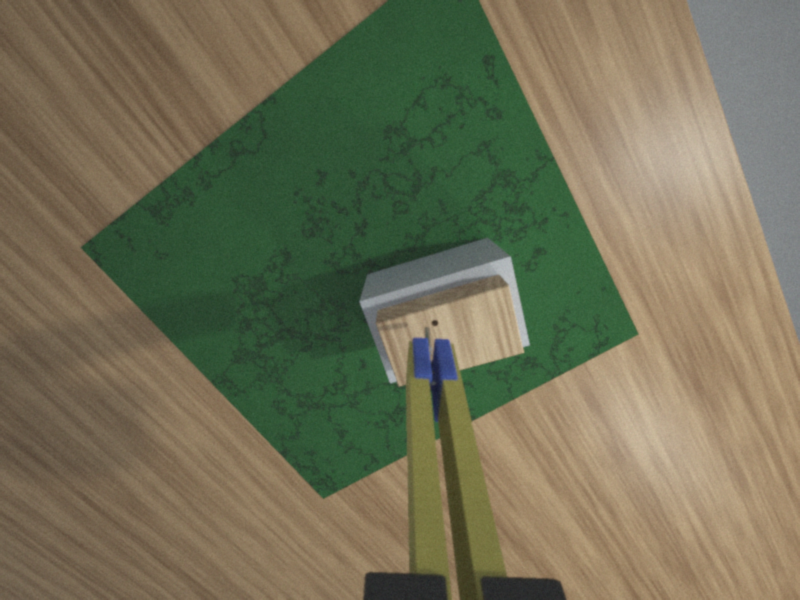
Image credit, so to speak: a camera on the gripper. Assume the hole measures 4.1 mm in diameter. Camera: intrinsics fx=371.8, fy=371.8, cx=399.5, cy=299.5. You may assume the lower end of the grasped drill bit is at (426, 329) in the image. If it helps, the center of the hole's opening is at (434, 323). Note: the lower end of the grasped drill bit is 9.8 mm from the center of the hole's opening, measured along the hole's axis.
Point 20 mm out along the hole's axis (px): (438, 338)
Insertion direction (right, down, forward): [0.00, -0.34, 0.94]
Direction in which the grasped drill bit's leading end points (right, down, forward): [0.03, -0.33, 0.94]
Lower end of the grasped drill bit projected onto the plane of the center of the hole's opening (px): (425, 322)
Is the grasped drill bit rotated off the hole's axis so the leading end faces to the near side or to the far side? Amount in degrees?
Far side, 1°
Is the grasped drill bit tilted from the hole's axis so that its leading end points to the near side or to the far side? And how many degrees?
Far side, 1°
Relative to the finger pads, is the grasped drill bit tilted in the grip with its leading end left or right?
Right
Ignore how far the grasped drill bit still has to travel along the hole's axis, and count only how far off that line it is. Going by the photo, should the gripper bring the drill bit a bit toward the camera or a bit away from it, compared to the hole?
A bit away from the camera, 1.7 mm.
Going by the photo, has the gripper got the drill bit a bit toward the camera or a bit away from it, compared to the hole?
A bit toward the camera, 1.7 mm.
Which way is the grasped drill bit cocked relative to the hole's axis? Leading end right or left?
Right
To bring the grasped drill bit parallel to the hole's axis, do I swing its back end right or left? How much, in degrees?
Right, 2°
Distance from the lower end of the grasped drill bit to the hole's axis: 5.3 mm
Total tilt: 2°
